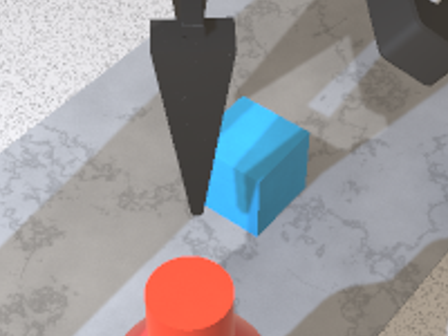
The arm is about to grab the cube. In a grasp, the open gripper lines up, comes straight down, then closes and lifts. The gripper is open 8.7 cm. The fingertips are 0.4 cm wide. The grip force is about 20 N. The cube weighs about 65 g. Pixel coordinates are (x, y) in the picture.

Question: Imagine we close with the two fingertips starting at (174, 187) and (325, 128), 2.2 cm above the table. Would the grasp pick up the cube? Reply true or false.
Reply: true
